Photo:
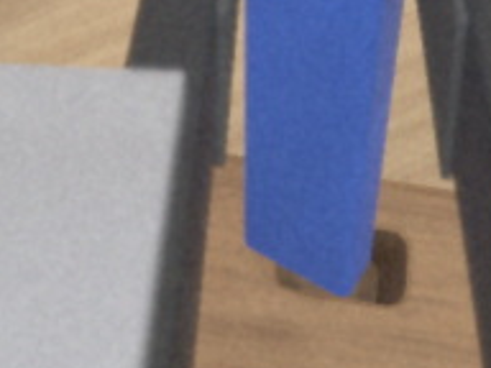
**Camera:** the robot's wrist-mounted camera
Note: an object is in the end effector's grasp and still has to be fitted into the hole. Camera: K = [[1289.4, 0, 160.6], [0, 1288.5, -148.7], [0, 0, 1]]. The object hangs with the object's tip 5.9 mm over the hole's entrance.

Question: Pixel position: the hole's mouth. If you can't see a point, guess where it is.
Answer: (343, 259)

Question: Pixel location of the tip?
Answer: (306, 250)

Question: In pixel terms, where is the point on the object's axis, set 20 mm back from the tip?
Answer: (313, 141)

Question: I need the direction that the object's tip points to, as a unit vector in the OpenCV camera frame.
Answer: [0.05, 0.72, 0.69]

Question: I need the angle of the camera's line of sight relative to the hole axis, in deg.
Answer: 14

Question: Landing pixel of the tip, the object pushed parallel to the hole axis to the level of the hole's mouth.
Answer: (298, 259)

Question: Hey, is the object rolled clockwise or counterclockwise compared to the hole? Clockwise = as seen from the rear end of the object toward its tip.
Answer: clockwise

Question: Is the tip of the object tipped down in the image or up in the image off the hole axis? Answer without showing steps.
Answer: down

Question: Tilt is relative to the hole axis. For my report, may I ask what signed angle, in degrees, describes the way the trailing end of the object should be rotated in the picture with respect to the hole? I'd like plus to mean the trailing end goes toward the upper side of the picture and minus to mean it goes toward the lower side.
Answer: -20°

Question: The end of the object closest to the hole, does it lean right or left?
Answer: It leans right.

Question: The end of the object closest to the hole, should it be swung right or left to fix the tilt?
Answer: It should be swung left.
